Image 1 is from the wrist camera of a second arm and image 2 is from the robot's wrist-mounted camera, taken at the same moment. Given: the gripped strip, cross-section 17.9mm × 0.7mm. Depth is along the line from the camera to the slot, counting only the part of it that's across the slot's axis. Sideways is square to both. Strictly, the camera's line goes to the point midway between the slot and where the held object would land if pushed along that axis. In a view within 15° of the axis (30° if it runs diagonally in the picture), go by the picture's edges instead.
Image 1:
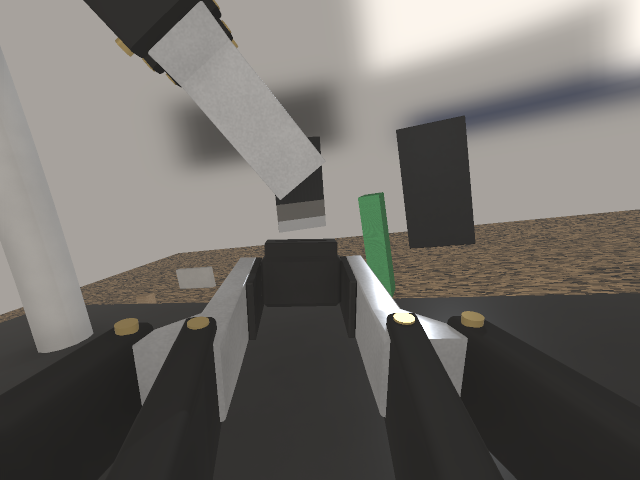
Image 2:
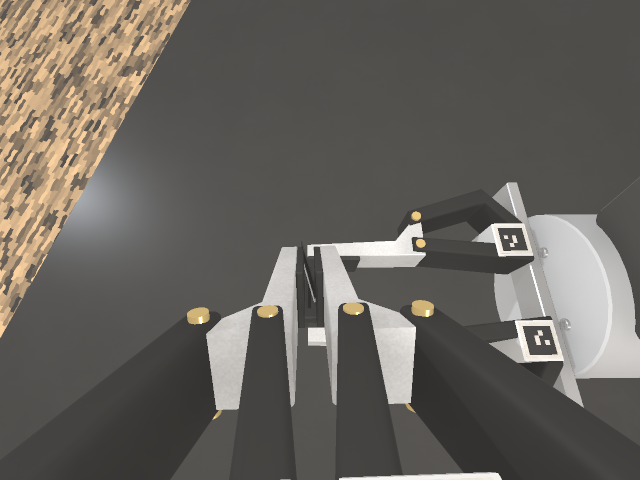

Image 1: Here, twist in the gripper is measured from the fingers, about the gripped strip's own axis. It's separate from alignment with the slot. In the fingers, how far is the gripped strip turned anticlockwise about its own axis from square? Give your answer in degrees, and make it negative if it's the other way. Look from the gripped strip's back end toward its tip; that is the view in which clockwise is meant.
14
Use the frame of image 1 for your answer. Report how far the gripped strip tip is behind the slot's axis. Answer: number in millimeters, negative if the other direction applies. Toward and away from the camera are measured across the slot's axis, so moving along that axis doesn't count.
-1
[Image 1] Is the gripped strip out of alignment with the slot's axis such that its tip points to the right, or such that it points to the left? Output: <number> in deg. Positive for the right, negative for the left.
4
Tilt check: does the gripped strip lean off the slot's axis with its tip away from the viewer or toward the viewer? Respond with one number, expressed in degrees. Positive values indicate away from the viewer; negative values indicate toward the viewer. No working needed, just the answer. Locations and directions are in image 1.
6
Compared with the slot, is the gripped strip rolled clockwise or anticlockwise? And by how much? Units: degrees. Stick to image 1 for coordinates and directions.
15 deg anticlockwise
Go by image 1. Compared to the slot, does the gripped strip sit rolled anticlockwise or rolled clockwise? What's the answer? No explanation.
Anticlockwise
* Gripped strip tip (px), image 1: (302,229)
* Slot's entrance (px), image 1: (300,240)
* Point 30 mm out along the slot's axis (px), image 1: (299,158)
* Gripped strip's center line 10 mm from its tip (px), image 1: (300,202)
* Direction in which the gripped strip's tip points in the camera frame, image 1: [0.08, 0.97, 0.24]
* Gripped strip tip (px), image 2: (309,282)
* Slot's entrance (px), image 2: (308,286)
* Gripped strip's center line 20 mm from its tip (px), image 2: (308,272)
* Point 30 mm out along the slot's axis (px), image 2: (300,266)
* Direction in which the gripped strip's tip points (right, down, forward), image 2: [0.01, 0.32, 0.95]
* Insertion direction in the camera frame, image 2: [0.10, 0.39, 0.92]
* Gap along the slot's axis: 4 mm
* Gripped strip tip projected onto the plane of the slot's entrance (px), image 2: (310,285)
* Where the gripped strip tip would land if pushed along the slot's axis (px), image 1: (303,240)
